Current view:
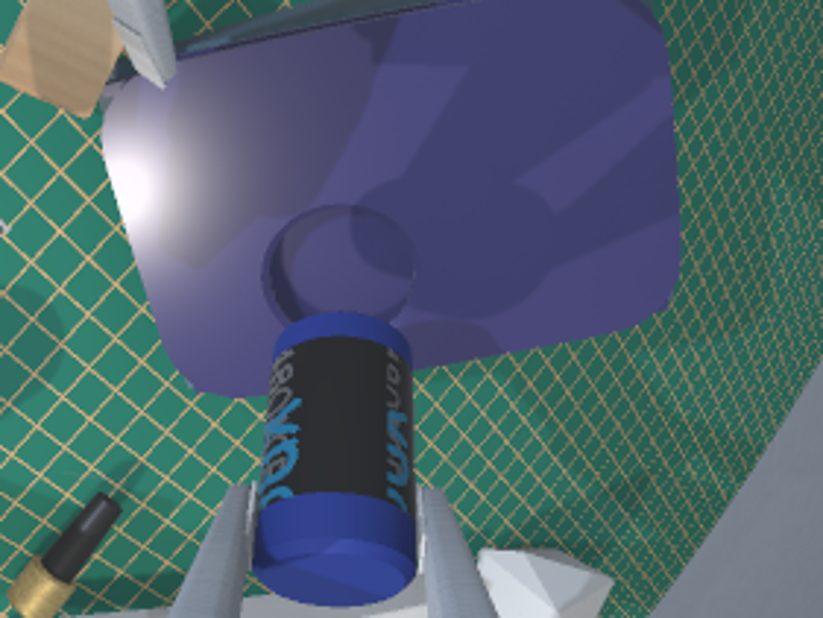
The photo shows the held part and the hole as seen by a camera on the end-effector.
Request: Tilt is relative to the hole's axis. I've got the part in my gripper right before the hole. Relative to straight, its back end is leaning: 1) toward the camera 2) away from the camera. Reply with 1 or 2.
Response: 2
